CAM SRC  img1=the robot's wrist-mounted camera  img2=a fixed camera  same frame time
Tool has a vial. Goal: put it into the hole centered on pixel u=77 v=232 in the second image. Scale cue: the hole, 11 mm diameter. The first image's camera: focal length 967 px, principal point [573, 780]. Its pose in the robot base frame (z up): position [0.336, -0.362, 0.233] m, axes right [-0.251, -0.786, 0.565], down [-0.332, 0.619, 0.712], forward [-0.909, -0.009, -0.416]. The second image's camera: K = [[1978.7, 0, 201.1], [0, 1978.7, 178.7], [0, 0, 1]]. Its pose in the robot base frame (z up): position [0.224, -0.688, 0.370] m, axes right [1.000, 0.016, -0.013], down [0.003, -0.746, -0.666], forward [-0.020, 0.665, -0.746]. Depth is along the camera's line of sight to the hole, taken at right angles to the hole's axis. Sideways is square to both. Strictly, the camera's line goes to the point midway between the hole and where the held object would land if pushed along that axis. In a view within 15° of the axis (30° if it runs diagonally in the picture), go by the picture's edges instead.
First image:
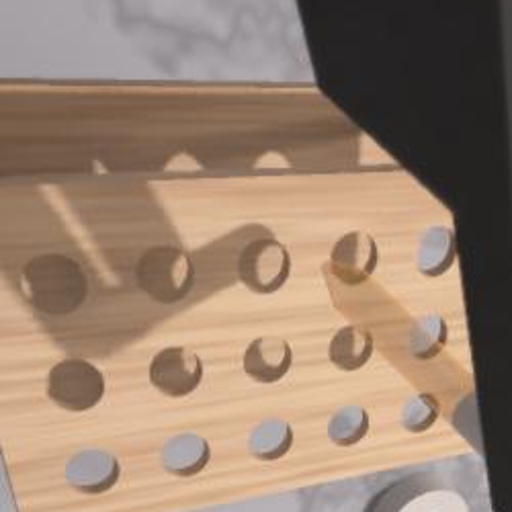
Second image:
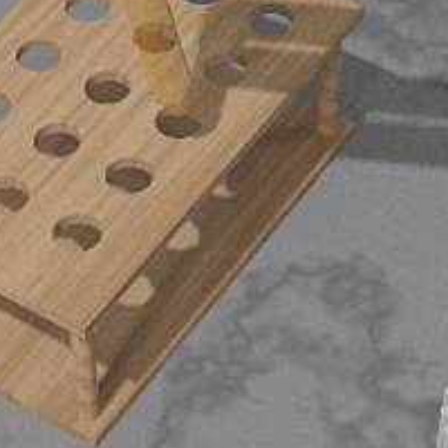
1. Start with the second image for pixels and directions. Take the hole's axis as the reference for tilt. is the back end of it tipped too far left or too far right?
left
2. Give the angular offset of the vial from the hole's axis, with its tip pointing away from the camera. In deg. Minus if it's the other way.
3
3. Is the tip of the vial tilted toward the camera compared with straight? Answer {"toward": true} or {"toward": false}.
{"toward": false}
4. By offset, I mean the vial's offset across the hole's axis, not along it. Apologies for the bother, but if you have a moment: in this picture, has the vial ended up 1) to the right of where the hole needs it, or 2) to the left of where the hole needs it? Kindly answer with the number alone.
1
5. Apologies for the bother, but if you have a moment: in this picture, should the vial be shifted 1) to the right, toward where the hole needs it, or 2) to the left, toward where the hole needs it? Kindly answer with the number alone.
2
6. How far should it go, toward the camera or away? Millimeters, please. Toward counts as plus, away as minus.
+22.3 mm
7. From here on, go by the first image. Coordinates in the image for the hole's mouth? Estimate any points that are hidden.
[435, 252]
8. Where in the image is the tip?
[326, 266]
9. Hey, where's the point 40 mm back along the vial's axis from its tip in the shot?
[454, 393]
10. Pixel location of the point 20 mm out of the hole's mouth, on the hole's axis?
[483, 297]
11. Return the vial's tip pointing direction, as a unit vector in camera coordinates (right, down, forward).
[-0.65, -0.72, 0.25]
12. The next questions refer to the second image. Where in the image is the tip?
[180, 112]
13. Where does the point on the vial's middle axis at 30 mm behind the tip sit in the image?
[151, 20]
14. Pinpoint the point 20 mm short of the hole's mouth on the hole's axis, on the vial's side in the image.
[71, 170]
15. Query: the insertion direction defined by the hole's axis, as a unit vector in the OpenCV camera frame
[0.01, 0.67, 0.75]
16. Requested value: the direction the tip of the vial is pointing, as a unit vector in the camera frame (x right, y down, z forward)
[0.19, 0.61, 0.77]
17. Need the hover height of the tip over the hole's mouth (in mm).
12.3 mm
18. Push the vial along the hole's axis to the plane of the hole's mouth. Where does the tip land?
[181, 150]
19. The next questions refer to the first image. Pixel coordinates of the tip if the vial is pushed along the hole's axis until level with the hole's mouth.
[298, 235]
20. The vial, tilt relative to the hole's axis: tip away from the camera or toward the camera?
toward
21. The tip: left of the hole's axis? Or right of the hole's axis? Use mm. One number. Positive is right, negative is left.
-17.5
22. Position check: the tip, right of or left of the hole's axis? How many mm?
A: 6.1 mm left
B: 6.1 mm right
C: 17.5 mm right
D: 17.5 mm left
D
